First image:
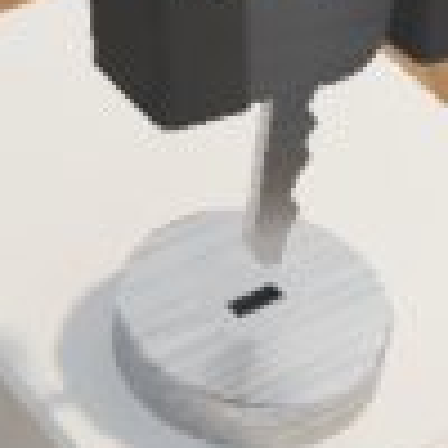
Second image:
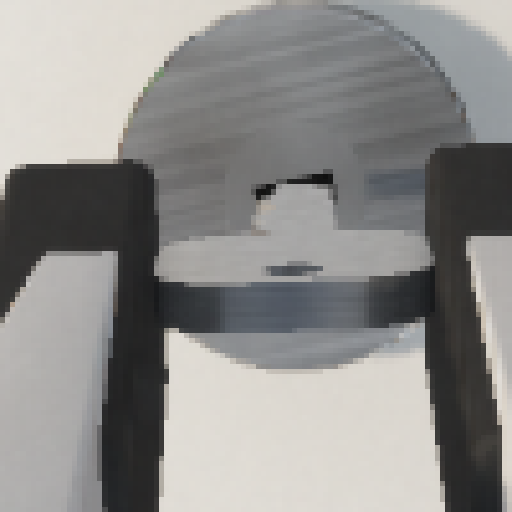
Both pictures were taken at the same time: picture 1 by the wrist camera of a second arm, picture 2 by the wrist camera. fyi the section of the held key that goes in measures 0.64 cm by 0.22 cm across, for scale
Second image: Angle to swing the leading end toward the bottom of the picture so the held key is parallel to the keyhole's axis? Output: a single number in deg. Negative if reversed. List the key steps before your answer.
Leading end at [290, 197]
30 mm back along its center line: [292, 263]
If it were straight, that would be at [280, 269]
The difference has a component of 5.5 px toward the top of the picture
At about 14.12 px/mm, that's 5.5 / 14.12 = 0.4 mm
Its tail end leans asin(0.4 / 30) = 1° that way, so its leading end points toward the bottom of the picture
Answer: -1
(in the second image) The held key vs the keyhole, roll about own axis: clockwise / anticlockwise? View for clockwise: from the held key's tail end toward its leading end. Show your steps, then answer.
Across its leading end, its midline runs from [278, 198] to [302, 197]
Matched to the keyhole, that would run from [279, 200] to [301, 195]
So it's rolled about 10° clockwise
Answer: clockwise
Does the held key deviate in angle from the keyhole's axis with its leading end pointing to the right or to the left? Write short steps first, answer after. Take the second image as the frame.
Leading end at [290, 197]
30 mm back along its center line: [292, 263]
If it were straight, that would be at [280, 269]
The difference has a component of 12.0 px to the right
At about 14.38 px/mm, that's 12.0 / 14.38 = 0.8 mm
Its tail end leans asin(0.8 / 30) = 2° that way, so its leading end points to the left
Answer: left
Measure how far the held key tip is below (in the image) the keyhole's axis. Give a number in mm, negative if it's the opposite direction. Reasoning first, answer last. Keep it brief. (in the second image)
Leading end at [290, 197], keyhole at [295, 194]
Gap along the axis ≈ 7.6 mm
Pushed straight in, it lands at [292, 182]
Its miss has a component of 11.4 px toward the top of the picture
Scale that way ≈ 11.55 px/mm
Offset = 11.4 / 11.55 = 1.0 mm
Answer: -1.0
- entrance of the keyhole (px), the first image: [255, 300]
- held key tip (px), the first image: [269, 258]
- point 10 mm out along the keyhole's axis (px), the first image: [265, 238]
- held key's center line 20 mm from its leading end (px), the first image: [288, 127]
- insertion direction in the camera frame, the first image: [-0.08, 0.77, 0.63]
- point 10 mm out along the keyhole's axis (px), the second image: [292, 214]
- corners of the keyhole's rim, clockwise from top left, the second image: [253, 187], [331, 170], [337, 200], [260, 217]
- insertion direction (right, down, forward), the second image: [0.10, -0.28, 0.95]
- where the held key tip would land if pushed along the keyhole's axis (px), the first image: [260, 306]
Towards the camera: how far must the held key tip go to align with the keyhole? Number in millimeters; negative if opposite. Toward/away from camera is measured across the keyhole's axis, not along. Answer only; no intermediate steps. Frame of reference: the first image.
-0.7
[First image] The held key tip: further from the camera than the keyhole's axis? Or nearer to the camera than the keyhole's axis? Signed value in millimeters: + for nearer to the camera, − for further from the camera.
0.7
